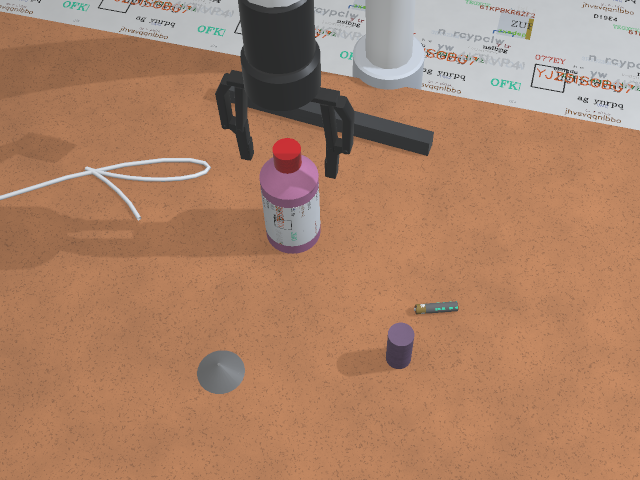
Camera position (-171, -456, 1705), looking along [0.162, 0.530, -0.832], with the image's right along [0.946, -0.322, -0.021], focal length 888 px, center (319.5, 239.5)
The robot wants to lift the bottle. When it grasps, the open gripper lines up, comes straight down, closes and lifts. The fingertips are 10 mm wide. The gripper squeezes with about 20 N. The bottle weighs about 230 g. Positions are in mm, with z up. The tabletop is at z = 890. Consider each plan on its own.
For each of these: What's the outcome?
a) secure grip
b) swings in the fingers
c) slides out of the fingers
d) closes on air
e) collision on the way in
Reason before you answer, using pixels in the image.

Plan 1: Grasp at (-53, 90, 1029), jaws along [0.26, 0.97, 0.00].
Open fingertips: (268, 121) and (271, 182)
Their height above the table: 139 mm
Way in: clear.
The fingers overlap it by 3 mm from their tips.
They meet a corner or a slope.
That's too steep for friction to hold.
Answer: c

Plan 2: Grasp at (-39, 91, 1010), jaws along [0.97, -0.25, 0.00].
Open fingertips: (244, 161) and (321, 156)
Their height above the table: 120 mm
Way in: clear.
The fingers overlap it by 22 mm from their tips.
Width at the pads: 28 mm
Once gripped, the pads press on it about 5° from head-on.
Weight: about 230 g
Center of mass: (290, 199), 6 mm horizontally from the middle of where it's gripped
The pads can hold that.
Answer: a

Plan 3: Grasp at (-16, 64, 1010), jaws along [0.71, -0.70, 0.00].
Open fingertips: (279, 159) and (349, 185)
Their height above the table: 120 mm
Way in: a finger hits the bottle at (274, 149).
Answer: e

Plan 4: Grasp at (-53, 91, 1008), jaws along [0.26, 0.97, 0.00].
Open fingertips: (268, 134) and (271, 194)
Their height above the table: 118 mm
Way in: clear.
The fingers overlap it by 24 mm from their tips.
They meet a corner or a slope.
That's too steep for friction to hold.
Answer: c

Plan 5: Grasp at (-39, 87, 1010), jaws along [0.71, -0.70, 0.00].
Open fingertips: (251, 149) and (319, 174)
Their height above the table: 120 mm
Way in: clear.
The fingers overlap it by 22 mm from their tips.
Width at the pads: 28 mm
Once gripped, the pads press on it head-on.
Weight: about 230 g
Center of mass: (290, 199), 1 mm horizontally from the middle of where it's gripped
The pads can hold that.
Answer: a

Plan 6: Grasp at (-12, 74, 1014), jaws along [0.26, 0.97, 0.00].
Open fingertips: (311, 132) and (316, 193)
Their height above the table: 124 mm
Way in: clear.
Between the pads: nothing. They close 7 mm to the side of it.
Answer: d

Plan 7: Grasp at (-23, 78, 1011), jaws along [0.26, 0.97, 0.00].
Open fingertips: (301, 133) and (305, 194)
Their height above the table: 121 mm
Way in: clear.
The fingers overlap it by 21 mm from their tips.
They meet a corner or a slope.
That's too steep for friction to hold.
Answer: c
